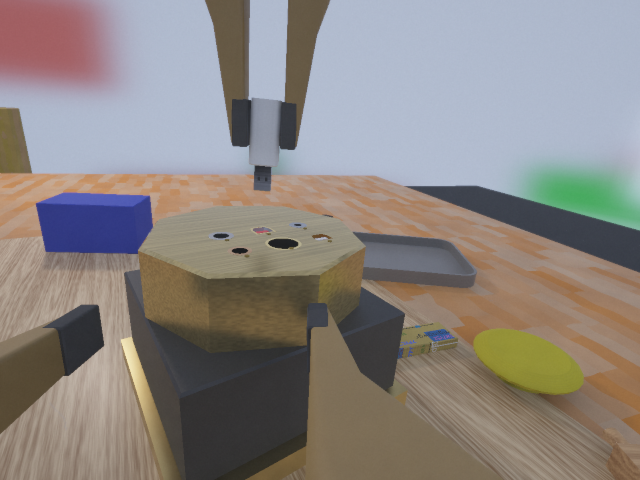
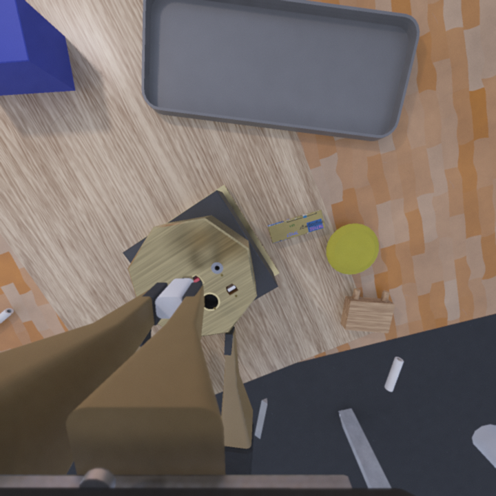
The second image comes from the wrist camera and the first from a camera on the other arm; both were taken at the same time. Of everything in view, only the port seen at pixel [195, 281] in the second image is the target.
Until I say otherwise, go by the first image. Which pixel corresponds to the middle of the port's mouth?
(262, 230)
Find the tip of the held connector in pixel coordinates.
(262, 189)
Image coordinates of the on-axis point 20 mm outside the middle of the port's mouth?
(262, 189)
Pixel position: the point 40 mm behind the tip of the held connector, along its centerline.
(267, 101)
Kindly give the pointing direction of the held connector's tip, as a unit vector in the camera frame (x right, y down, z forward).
[-0.10, 0.94, 0.31]
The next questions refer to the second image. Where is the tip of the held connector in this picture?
(187, 280)
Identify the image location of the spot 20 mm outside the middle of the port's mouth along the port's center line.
(188, 291)
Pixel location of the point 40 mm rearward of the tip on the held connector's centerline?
(169, 307)
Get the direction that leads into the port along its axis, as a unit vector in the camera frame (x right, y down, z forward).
[0.01, -0.20, 0.98]
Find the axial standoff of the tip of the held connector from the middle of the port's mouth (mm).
18 mm
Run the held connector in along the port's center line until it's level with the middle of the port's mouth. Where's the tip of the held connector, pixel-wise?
(194, 272)
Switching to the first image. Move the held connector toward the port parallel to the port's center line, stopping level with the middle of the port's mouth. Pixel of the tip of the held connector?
(261, 225)
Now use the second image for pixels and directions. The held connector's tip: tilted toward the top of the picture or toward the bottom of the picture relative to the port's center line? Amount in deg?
down, 1 degree
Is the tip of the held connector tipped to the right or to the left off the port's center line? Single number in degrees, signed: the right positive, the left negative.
-2
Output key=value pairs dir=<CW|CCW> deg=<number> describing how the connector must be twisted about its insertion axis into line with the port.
dir=CCW deg=32
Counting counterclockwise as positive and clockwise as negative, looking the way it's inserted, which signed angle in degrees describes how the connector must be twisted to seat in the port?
32°
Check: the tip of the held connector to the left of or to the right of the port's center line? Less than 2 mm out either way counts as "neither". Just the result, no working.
neither
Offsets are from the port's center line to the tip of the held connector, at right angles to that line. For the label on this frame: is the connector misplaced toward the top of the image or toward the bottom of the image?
Top
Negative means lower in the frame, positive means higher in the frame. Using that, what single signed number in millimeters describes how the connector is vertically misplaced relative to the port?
+7 mm
